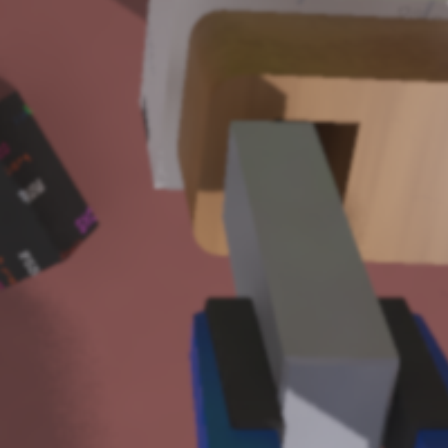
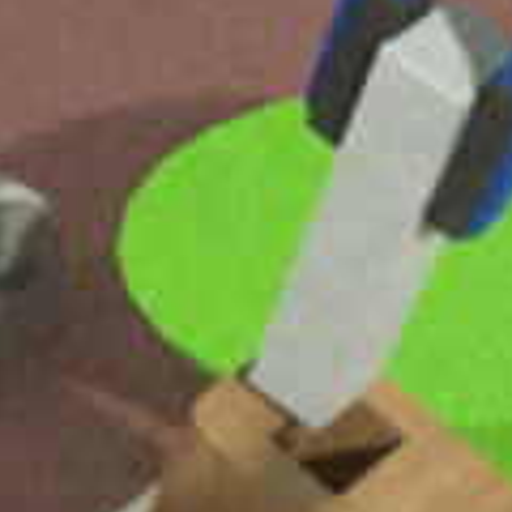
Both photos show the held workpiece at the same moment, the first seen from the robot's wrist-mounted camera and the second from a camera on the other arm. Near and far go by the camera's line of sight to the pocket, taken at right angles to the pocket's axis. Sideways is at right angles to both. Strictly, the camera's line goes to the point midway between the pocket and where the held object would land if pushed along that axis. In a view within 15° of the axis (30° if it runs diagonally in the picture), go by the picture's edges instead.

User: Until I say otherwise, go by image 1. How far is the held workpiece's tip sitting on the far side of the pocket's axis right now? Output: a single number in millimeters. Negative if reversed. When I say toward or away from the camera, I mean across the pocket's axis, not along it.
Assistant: -4.8
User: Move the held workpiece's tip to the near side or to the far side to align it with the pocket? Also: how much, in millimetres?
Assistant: 4.8 mm to the far side
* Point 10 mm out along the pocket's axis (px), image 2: (363, 391)
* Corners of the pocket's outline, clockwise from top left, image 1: (274, 118), (360, 122), (340, 222), (258, 218)
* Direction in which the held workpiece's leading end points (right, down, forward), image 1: [0.04, -0.55, 0.84]
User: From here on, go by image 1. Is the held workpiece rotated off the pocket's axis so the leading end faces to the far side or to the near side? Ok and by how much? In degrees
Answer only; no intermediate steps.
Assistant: 1° to the far side
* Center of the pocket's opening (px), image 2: (339, 438)
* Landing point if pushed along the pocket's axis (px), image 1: (261, 158)
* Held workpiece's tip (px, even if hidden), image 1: (265, 168)
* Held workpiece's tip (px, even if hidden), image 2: (314, 380)
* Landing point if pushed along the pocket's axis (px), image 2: (306, 396)
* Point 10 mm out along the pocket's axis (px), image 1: (322, 203)
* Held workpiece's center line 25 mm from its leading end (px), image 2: (370, 249)
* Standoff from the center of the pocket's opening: 3.5 mm
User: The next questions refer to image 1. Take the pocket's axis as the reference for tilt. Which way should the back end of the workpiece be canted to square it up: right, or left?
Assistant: It should be canted right.
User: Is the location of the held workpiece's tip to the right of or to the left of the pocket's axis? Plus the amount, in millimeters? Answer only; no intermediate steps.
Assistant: 5.4 mm left
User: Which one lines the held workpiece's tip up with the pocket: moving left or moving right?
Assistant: Right
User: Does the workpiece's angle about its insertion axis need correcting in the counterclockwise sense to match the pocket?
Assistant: No.
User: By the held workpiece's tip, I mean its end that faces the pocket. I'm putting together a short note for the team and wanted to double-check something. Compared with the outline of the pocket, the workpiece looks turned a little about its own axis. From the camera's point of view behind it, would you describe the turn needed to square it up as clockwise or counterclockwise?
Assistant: Clockwise
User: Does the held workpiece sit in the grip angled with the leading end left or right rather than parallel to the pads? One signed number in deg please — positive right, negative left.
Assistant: 2
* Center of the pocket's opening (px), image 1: (308, 171)
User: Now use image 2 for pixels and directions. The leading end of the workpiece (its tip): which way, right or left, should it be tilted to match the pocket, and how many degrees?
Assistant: Left, 2°
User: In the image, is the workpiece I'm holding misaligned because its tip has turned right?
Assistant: Yes
